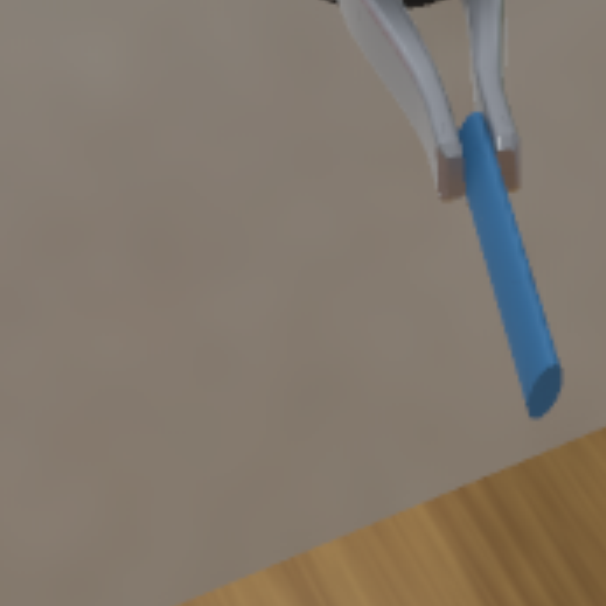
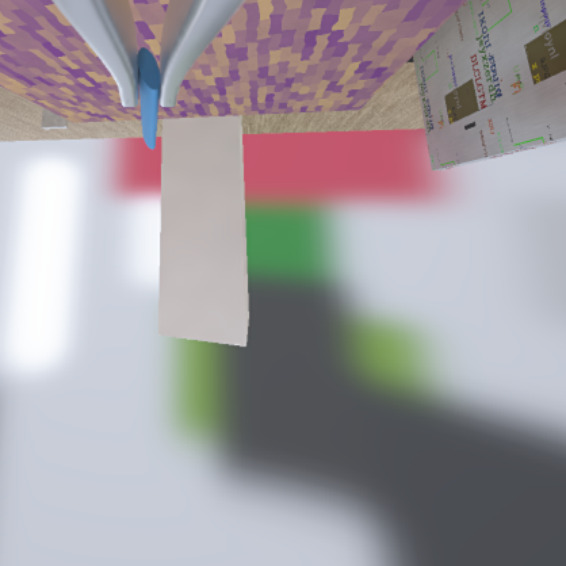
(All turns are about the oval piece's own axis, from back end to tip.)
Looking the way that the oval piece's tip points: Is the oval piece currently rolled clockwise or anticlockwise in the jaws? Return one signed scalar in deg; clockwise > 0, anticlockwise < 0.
-17
